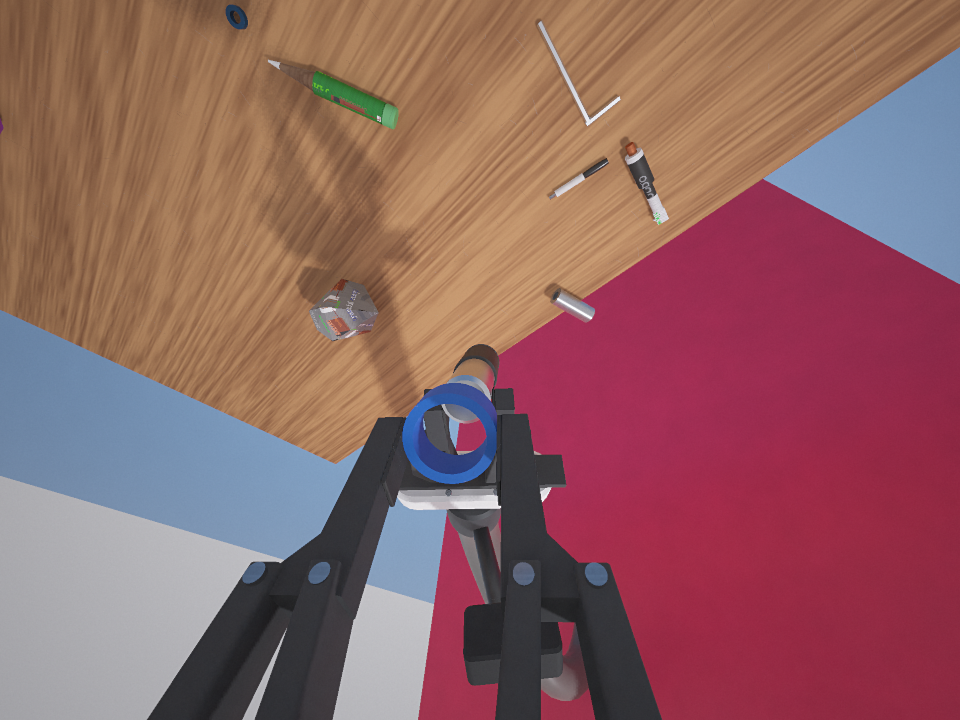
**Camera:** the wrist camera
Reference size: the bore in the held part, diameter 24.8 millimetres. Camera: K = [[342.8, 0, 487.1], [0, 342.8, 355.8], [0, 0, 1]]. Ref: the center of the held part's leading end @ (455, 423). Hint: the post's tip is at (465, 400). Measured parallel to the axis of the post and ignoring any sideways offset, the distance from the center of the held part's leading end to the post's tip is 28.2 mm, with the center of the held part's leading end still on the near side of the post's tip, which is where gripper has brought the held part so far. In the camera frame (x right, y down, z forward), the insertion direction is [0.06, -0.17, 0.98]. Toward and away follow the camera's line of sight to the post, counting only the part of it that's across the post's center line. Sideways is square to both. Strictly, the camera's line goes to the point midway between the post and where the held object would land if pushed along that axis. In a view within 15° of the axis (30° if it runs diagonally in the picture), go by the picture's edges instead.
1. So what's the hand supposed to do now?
It's lined up and straight, so push it straight on.
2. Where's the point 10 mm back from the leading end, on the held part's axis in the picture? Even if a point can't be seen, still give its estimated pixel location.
(451, 434)
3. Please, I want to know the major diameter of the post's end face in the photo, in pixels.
42
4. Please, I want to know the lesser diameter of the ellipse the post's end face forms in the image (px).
40
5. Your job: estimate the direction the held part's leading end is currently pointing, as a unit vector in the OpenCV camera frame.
[0.06, -0.17, 0.98]
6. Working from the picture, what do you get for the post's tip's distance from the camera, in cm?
15.7 cm
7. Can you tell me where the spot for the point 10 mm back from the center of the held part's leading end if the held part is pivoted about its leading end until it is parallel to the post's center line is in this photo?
(451, 434)
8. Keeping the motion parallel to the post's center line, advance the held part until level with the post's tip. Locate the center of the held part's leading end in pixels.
(465, 401)
